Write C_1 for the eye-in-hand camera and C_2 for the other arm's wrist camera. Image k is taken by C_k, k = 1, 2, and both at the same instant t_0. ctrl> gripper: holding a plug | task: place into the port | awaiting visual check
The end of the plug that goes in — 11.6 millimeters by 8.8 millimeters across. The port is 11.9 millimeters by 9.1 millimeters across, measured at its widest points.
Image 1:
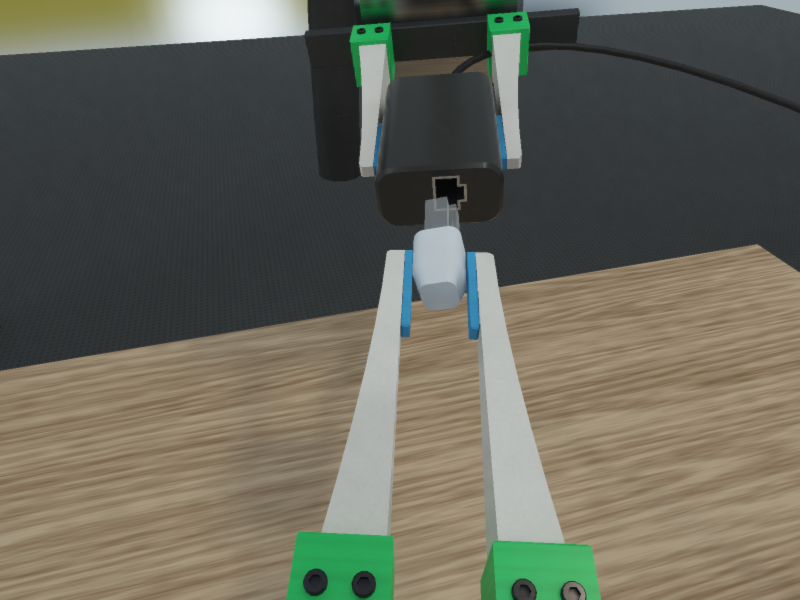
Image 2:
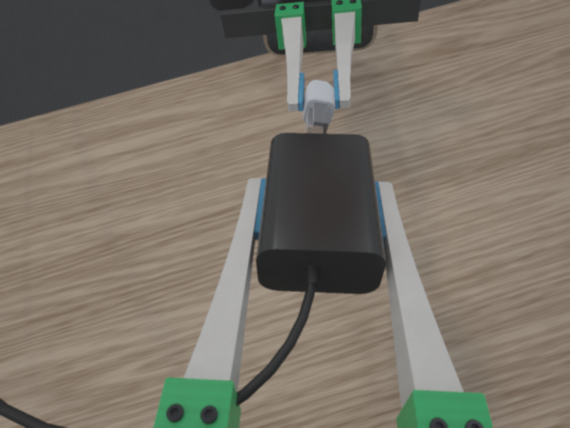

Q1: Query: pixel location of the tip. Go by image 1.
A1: [439, 212]
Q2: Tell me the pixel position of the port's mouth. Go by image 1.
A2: [446, 193]
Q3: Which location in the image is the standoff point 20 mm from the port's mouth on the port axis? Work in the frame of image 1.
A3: [447, 234]
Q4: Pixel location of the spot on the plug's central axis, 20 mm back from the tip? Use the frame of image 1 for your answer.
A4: [439, 257]
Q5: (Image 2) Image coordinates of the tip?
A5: [318, 133]
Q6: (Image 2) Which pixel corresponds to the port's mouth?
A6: [313, 151]
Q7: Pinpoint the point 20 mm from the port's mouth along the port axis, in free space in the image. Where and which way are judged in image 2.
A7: [314, 123]
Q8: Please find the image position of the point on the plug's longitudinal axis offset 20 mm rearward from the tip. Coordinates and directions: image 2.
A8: [318, 107]
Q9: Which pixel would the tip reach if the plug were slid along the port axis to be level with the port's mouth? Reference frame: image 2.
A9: [318, 149]
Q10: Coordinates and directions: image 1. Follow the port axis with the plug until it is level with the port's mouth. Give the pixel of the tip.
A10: [439, 190]
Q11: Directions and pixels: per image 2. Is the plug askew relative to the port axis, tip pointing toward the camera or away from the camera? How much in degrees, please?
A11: 0.1° toward
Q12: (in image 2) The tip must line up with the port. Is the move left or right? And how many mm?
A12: 2 mm left
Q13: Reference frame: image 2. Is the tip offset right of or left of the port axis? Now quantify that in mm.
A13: 2 mm right
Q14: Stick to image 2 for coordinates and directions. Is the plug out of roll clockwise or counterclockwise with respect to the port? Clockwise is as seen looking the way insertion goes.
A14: Counterclockwise
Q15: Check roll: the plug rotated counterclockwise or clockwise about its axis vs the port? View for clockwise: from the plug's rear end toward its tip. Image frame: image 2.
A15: Counterclockwise
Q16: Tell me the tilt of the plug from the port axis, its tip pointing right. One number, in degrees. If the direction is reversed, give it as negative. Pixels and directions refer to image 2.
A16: -0.1
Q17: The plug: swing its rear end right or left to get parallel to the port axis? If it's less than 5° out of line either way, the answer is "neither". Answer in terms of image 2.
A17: neither
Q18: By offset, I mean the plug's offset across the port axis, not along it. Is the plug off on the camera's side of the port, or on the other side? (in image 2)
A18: the camera's side
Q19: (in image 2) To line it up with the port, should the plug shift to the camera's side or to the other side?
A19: the other side
